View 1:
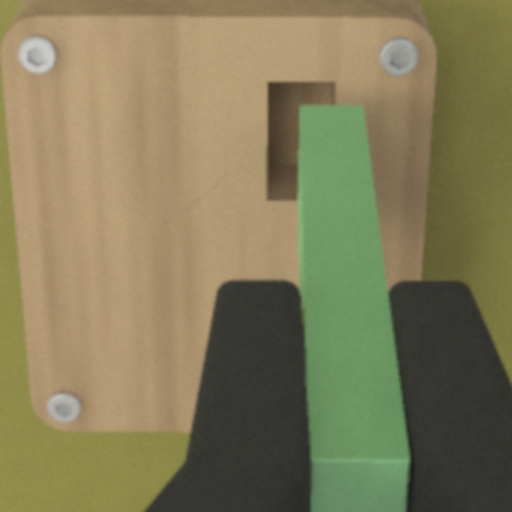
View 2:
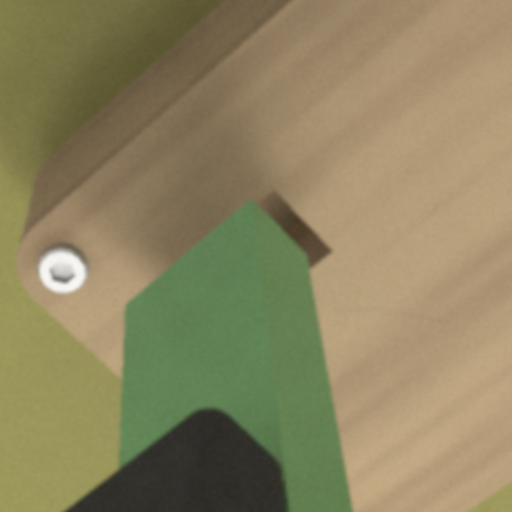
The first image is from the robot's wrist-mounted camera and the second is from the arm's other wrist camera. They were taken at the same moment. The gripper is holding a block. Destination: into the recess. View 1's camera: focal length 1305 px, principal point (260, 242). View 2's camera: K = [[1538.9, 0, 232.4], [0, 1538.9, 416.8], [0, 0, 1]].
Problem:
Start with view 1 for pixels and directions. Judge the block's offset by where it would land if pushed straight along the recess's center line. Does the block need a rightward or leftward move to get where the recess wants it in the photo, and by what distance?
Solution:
Leftward, 4.0 mm

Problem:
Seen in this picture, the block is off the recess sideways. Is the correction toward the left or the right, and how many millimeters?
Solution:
Toward the left, 4.0 mm
